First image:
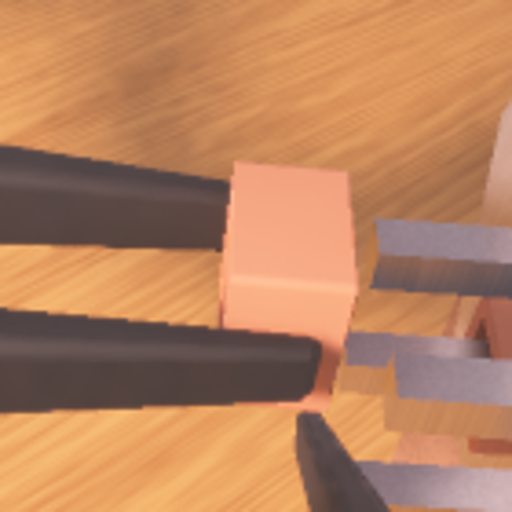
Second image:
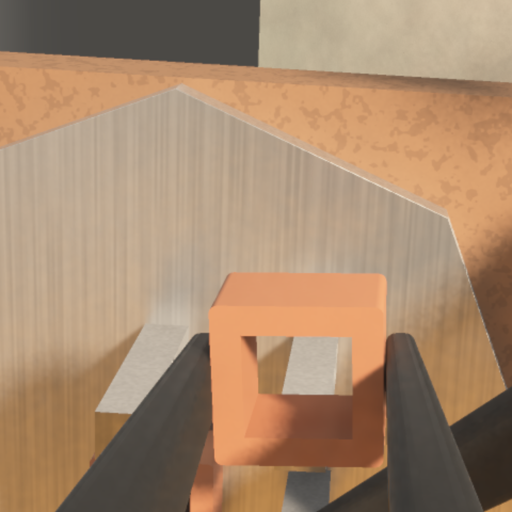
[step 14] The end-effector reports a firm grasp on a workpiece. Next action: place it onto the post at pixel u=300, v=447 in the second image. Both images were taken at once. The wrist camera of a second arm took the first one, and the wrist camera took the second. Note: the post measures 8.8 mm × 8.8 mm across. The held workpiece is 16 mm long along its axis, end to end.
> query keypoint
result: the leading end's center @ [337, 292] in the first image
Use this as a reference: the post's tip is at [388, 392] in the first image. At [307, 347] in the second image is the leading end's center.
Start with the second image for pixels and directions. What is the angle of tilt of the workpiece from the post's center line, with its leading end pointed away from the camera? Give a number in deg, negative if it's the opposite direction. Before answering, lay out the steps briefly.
If it were straight, the workpiece would be seen about 21° from end-on
It's seen about 22° from end-on
Its rear end leans 22 - 21 = 1° farther from the camera, so its leading end points closer to the camera
Answer: -1

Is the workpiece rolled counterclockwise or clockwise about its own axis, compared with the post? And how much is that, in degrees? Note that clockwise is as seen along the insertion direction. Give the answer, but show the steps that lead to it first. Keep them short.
Across its leading end, its midline runs from [228, 346] to [386, 348]
Matched to the post, that would run from [228, 342] to [386, 353]
So it's rolled about 3° counterclockwise
Answer: Counterclockwise, 3°

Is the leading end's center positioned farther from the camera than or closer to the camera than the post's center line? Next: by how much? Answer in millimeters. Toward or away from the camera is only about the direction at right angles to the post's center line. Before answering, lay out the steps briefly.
The second image: leading end at [307, 347], post at [300, 447]
The first image: leading end at [337, 292], post at [388, 392]
Let g be the gap along the axis, d the offset away from the second image's camera, and s the offset to the right in the second image
s ≈ -1.6 mm
In the second image it looks -15.1 mm out along the axis: 0.44 g + 0.9 d + 0.01 s = -15.1
In the first image it looks 7.7 mm out along the axis: 0.97 g + 0.19 d - 0.12 s = 7.7
Solving: g = 12.2 mm, d = -22.7 mm
Answer: Closer, 22.7 mm

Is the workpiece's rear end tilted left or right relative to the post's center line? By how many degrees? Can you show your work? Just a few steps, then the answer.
Leading end at [307, 347]
10 mm back along its center line: [301, 372]
If it were straight, that would be at [302, 372]
The difference has a component of 1.7 px left
At about 6.88 px/mm, that's 1.7 / 6.88 = 0.2 mm
Its rear end leans asin(0.2 / 10) = 1° that way, so its leading end points right
Answer: Left, 1°

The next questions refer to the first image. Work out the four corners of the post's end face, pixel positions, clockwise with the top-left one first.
[392, 352], [398, 398], [385, 431], [380, 386]

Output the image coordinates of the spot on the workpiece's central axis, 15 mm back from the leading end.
[229, 282]

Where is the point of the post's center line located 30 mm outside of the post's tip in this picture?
[196, 379]

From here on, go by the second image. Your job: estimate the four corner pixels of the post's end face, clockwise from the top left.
[275, 422], [328, 425], [325, 472], [273, 469]

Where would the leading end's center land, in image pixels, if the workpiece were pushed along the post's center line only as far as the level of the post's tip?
[312, 320]

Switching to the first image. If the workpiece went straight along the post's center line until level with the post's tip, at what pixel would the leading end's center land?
[425, 298]

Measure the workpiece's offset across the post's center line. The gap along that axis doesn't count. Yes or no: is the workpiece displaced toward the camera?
Yes

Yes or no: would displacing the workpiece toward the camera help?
No
